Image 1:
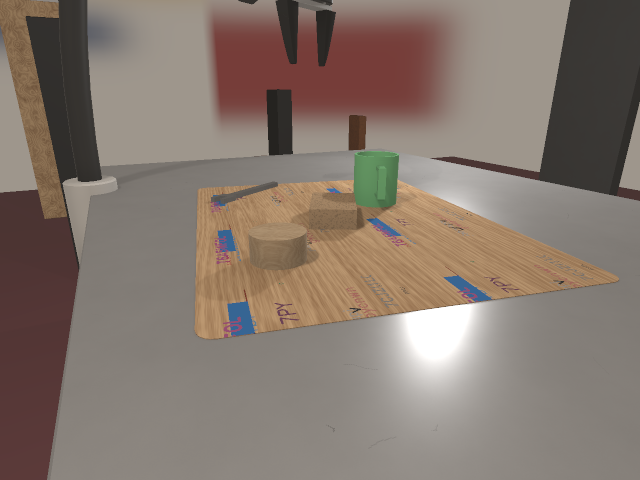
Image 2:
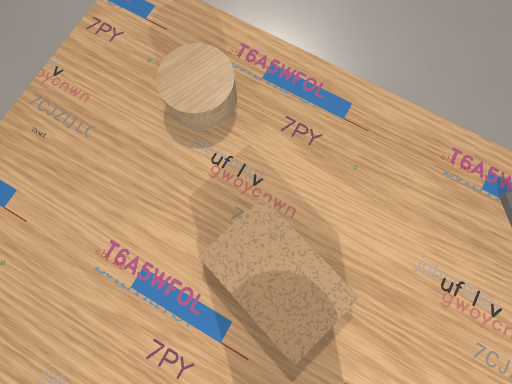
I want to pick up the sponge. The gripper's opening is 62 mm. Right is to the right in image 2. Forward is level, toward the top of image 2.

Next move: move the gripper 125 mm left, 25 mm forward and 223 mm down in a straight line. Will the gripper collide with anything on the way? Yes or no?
Yes
